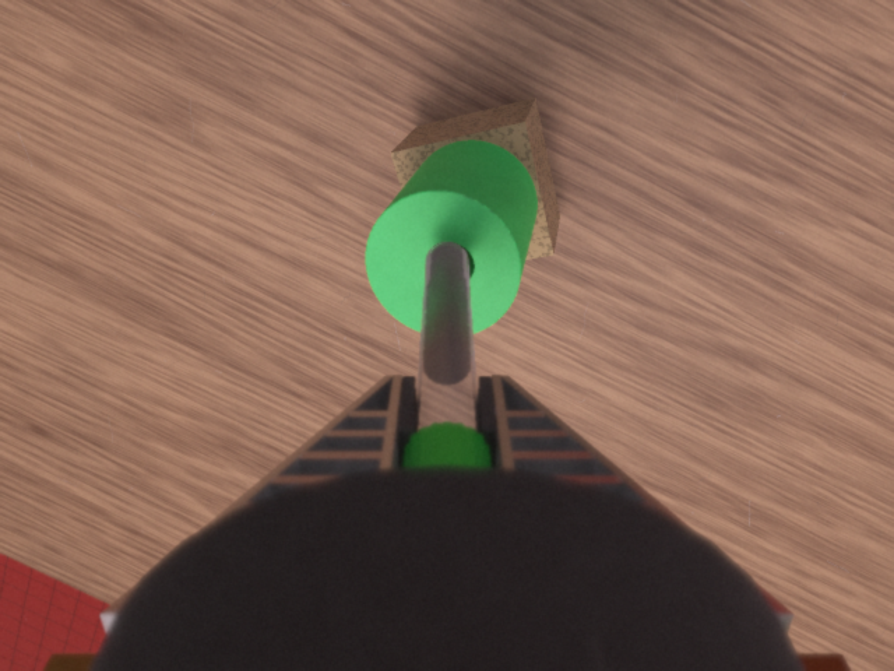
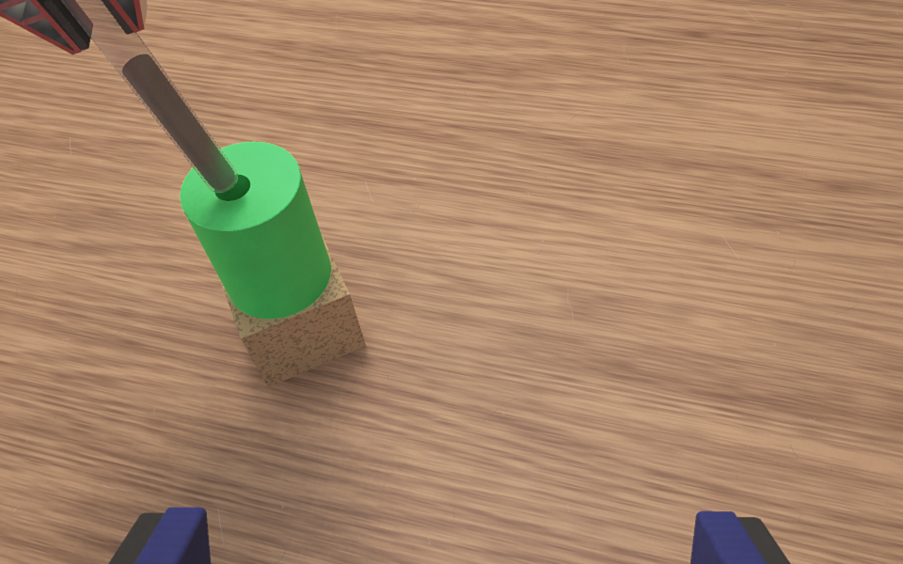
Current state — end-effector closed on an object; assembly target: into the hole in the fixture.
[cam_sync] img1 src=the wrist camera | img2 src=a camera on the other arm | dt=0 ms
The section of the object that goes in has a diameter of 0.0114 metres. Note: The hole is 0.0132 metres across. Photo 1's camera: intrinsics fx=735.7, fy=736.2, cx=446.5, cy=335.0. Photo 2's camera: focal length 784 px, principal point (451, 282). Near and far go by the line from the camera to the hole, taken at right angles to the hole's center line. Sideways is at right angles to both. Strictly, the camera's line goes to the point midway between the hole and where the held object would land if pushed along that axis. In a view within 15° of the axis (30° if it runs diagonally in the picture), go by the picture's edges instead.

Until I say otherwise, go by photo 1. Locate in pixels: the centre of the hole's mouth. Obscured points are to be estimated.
(451, 265)
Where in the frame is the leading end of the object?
(446, 260)
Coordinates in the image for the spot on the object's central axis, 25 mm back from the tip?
(446, 302)
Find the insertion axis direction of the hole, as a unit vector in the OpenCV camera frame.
[0.19, -0.47, 0.86]
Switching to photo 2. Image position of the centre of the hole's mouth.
(232, 187)
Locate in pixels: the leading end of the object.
(224, 181)
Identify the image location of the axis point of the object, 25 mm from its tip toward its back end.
(186, 131)
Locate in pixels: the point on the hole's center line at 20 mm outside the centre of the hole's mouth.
(214, 147)
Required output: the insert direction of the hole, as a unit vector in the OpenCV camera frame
[0.08, 0.59, 0.81]
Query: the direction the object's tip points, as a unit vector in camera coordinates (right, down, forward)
[0.26, 0.55, 0.79]
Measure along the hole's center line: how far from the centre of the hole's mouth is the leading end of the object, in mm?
8 mm
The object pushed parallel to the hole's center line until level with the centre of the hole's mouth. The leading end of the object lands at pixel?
(231, 197)
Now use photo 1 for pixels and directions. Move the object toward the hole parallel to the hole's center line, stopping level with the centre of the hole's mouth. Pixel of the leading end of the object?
(452, 249)
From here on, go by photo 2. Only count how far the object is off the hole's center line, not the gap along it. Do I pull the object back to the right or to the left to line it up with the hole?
right
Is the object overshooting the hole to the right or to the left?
left
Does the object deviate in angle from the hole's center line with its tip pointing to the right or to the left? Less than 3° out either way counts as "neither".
right
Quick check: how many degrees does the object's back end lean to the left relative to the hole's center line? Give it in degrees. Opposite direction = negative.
10
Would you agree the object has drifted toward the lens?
Yes
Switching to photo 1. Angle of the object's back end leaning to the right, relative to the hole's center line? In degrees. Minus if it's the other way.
10
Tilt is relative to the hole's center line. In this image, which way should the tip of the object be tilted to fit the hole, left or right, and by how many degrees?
Right, 10 degrees
